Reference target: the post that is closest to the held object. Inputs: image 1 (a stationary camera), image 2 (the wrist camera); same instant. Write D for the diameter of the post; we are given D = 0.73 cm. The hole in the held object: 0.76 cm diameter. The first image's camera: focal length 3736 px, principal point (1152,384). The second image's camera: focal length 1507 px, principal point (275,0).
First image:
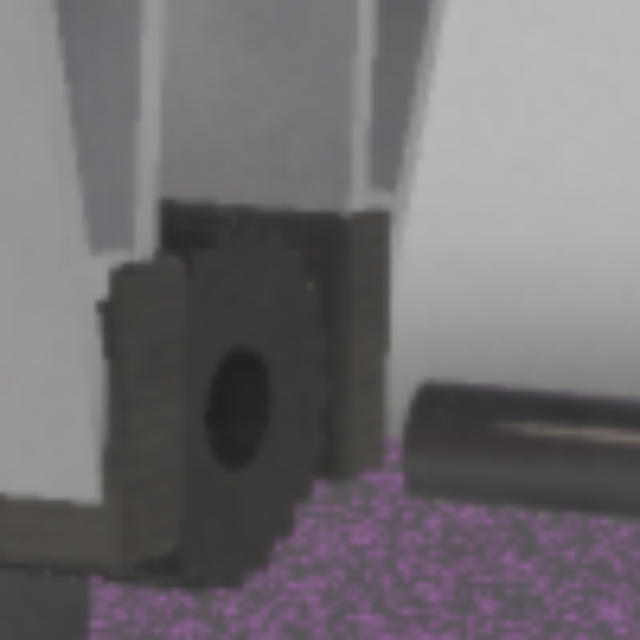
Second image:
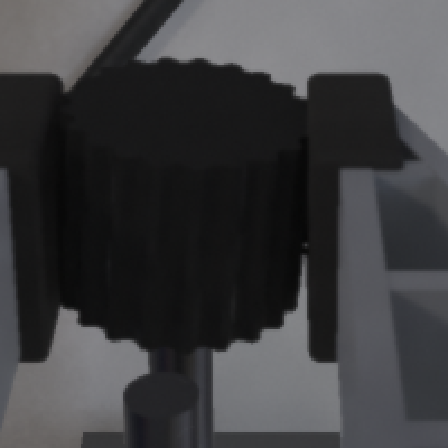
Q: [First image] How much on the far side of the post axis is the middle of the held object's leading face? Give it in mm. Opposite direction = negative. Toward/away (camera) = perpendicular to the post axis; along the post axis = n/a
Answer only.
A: 1.7
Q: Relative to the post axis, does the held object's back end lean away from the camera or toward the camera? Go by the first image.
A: away
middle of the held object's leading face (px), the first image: (239,407)
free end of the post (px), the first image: (425,440)
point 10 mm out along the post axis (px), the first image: (266,426)
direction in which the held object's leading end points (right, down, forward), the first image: [0.96, 0.09, -0.27]
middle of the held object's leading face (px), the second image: (177,282)
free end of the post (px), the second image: (161,394)
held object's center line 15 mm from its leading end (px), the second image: (188,135)
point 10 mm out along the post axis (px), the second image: (158,304)
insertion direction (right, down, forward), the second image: [0.00, 0.93, 0.36]
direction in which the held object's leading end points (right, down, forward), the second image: [-0.09, 0.93, 0.36]
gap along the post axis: 12.7 mm
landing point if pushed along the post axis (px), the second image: (181,398)
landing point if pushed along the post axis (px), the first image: (438,425)
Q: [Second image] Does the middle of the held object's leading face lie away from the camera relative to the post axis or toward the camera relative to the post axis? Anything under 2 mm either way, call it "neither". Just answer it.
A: neither
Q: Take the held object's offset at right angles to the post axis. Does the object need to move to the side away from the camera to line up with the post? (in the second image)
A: Yes
